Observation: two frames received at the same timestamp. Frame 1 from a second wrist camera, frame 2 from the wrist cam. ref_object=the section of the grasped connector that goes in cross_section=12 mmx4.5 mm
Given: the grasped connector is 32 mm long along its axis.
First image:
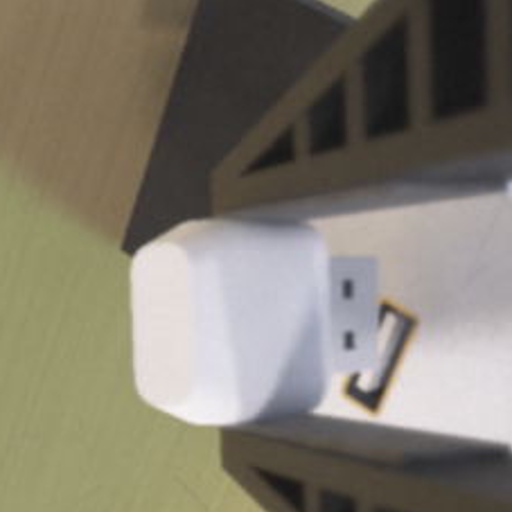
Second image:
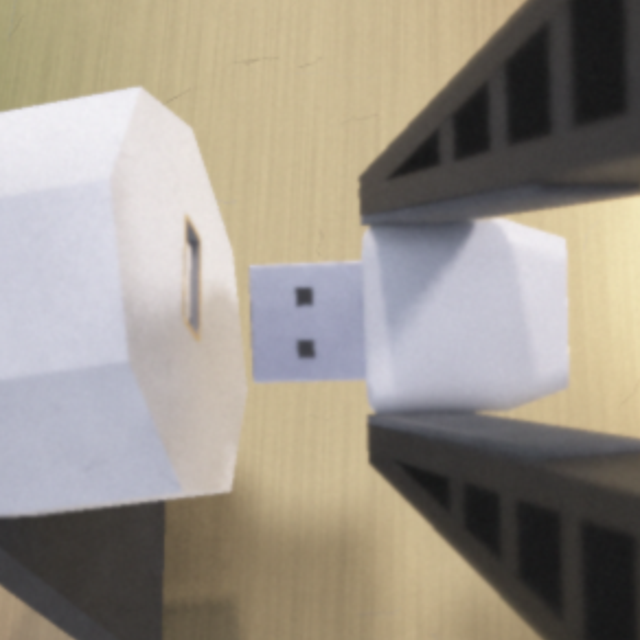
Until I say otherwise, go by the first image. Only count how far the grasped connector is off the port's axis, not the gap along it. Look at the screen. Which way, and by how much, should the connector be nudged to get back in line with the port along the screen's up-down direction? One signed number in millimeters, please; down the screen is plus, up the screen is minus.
+5.1 mm
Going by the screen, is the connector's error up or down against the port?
The error is up on the screen.
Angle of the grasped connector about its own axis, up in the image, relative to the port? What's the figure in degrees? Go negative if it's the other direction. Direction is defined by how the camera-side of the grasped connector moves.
+31
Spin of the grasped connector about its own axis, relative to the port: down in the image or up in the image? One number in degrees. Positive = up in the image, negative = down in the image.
+31
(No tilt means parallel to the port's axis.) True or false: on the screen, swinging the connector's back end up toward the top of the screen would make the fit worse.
True
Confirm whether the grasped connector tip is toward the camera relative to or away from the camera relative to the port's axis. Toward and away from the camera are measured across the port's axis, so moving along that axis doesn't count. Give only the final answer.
Toward
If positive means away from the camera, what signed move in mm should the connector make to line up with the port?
+3.9 mm
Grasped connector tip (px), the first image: (362, 313)
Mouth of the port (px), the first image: (379, 357)
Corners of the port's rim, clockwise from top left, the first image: (382, 299), (416, 320), (375, 414), (343, 392)
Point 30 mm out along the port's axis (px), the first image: (211, 408)
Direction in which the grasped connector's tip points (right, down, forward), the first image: [0.68, -0.08, 0.73]
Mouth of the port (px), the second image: (192, 277)
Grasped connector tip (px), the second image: (254, 324)
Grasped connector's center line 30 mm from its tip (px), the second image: (550, 314)
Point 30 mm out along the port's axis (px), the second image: (474, 233)
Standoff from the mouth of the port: 6.7 mm
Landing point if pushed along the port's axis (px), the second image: (193, 333)
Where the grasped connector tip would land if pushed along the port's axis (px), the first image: (395, 304)
